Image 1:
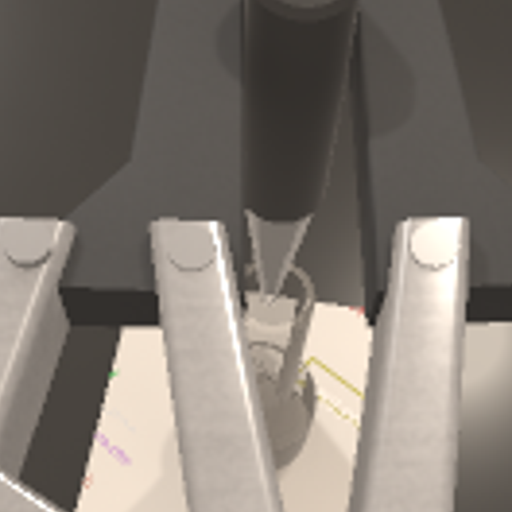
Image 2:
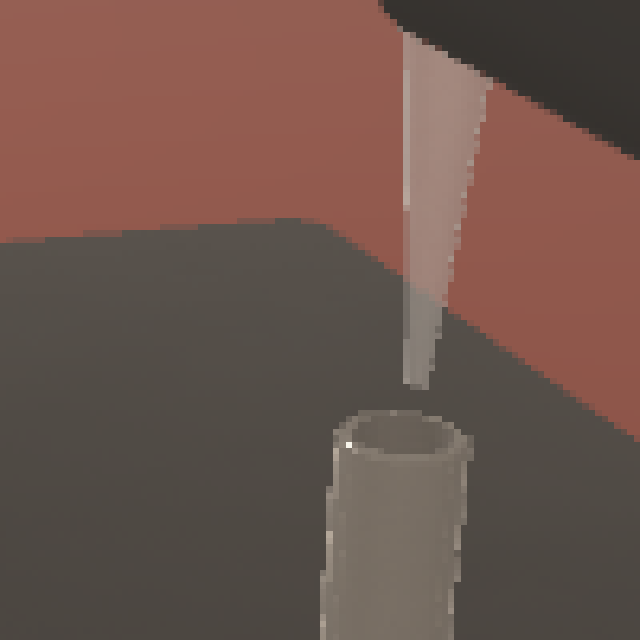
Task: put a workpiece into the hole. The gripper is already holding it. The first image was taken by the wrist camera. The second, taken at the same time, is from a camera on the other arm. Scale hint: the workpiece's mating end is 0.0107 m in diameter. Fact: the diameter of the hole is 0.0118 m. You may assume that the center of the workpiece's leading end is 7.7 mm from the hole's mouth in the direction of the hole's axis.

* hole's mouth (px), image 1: (273, 295)
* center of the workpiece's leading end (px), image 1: (268, 299)
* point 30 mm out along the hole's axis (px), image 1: (285, 219)
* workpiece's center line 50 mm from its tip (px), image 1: (284, 162)
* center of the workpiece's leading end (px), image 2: (417, 384)
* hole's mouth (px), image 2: (403, 434)
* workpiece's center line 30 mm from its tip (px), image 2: (442, 116)
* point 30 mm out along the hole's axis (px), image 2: (426, 173)
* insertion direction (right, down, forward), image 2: [-0.06, 0.88, 0.47]
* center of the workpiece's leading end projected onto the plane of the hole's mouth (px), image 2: (411, 450)
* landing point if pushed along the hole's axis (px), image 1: (266, 316)

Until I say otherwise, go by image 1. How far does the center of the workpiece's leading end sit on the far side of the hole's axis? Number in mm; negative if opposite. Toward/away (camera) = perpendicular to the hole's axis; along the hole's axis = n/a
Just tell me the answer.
-4.4

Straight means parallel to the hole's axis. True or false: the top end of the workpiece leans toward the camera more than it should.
True

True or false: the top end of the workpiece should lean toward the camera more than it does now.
False
